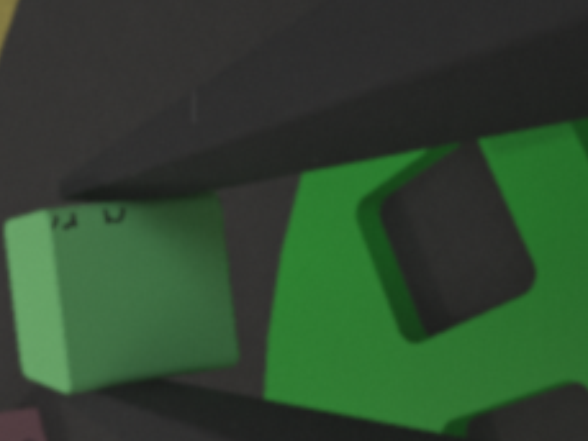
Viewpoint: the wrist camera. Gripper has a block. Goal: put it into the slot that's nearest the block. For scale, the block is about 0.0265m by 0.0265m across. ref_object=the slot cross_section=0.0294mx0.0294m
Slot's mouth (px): (436, 241)
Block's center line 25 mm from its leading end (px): (43, 299)
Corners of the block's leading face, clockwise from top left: (150, 206), (219, 191), (239, 365), (168, 351)
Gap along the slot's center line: 44.5 mm
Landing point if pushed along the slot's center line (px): (402, 262)
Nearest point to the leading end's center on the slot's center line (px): (217, 255)
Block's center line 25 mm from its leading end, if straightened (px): (50, 290)

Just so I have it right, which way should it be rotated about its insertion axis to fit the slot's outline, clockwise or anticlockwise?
Anticlockwise

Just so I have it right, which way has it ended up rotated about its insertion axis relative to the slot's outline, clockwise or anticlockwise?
Clockwise

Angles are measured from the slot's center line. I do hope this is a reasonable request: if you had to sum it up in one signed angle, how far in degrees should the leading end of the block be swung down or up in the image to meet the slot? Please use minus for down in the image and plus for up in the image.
-3°

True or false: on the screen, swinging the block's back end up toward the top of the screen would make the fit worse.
False

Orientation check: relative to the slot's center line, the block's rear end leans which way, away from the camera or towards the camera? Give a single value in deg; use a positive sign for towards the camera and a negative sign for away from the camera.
-8

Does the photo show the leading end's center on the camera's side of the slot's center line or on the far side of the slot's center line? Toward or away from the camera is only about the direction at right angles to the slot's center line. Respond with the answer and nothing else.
Far side

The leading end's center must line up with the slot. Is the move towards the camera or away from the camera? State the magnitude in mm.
Towards, 7.5 mm
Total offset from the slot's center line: 8.2 mm
